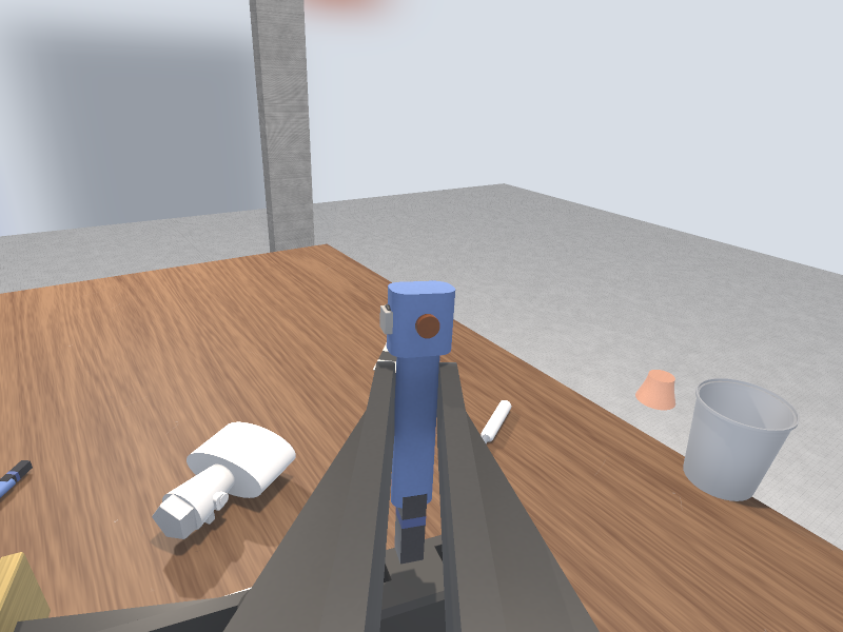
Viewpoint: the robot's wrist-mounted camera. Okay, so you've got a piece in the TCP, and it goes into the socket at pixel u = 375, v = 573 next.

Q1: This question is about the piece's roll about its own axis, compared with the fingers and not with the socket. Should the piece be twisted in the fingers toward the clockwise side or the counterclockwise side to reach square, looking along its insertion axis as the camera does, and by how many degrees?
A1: the clockwise side, 16 degrees
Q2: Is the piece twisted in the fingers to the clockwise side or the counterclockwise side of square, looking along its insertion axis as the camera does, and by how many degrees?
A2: the counterclockwise side, 16 degrees
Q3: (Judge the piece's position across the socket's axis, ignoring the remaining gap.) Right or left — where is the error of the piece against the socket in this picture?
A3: Right
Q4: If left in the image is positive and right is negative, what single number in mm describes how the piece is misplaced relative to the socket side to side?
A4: -8 mm
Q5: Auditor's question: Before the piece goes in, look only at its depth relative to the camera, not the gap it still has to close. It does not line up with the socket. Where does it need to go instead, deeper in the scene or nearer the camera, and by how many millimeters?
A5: Deeper in the scene, 1 mm
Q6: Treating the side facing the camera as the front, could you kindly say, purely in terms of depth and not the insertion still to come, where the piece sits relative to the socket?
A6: In front of it
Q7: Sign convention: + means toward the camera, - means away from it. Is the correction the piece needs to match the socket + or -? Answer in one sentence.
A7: The correction is -.
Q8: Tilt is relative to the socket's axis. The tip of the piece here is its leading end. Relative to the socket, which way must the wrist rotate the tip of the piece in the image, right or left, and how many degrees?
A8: Right, 2 degrees
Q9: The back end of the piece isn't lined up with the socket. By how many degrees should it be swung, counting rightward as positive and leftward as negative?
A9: -2°
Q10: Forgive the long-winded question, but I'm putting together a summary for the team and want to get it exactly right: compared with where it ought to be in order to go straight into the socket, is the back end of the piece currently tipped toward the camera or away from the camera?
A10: Away
